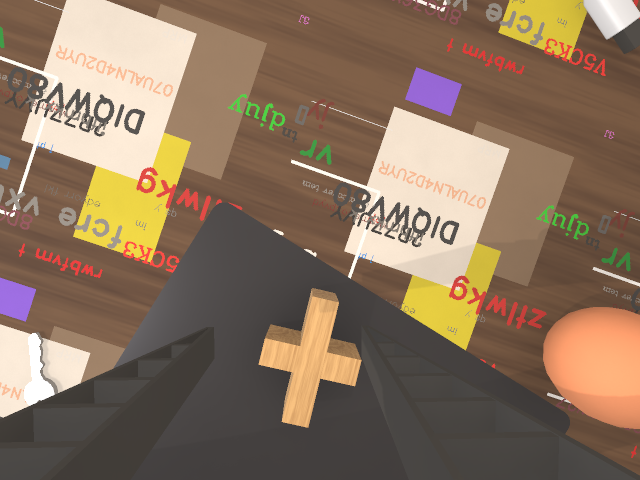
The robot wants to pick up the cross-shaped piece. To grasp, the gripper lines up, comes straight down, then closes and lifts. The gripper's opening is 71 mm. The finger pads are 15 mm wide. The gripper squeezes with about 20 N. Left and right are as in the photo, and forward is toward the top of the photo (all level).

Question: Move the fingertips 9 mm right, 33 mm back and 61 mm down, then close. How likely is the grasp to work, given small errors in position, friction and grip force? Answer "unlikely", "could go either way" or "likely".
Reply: could go either way

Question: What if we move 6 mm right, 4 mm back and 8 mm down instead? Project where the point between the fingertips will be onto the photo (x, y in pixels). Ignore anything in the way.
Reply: (301, 343)

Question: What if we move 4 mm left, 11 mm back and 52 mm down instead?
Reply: (287, 330)

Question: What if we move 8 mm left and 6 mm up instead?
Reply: (271, 346)

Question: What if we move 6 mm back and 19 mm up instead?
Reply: (285, 371)
